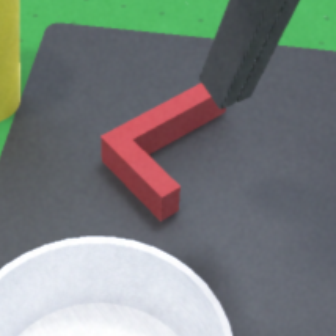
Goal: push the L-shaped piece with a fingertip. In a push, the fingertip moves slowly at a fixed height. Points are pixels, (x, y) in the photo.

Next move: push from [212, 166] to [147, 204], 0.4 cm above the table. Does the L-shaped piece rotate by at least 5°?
Yes.
